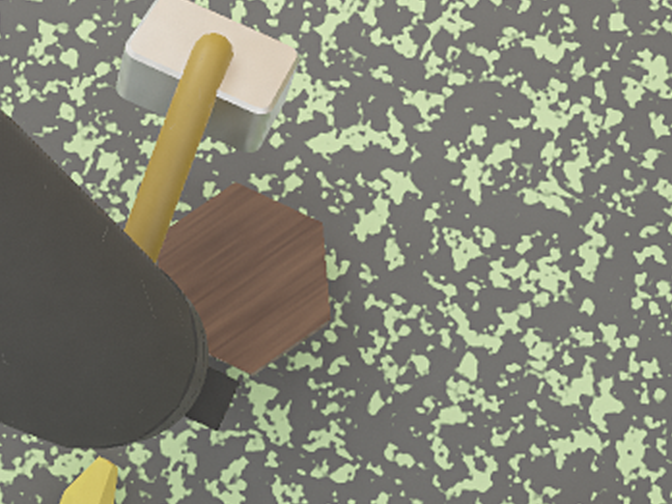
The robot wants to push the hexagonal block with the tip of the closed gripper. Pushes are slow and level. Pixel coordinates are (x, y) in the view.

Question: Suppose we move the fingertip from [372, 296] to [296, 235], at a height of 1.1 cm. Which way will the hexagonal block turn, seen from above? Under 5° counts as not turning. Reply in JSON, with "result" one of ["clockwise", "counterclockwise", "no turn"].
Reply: {"result": "counterclockwise"}
